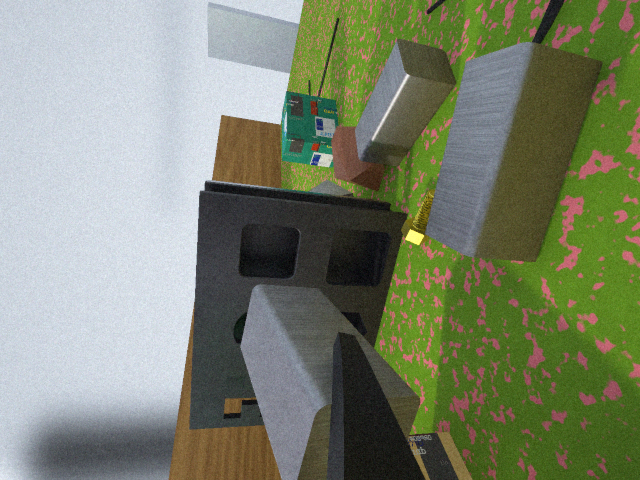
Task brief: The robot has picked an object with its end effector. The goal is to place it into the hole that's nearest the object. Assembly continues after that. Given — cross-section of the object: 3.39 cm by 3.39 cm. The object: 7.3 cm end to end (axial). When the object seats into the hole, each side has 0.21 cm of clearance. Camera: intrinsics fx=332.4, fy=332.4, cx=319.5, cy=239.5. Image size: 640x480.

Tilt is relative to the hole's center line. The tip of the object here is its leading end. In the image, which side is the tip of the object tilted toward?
Left
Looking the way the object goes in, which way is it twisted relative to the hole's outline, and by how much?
Clockwise, 6.2°
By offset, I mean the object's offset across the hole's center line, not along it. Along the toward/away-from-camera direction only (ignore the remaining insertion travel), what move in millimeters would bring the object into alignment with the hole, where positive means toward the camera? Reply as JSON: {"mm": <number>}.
{"mm": 1.4}
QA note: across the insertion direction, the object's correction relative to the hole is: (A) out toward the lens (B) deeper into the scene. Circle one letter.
A
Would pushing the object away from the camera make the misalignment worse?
Yes
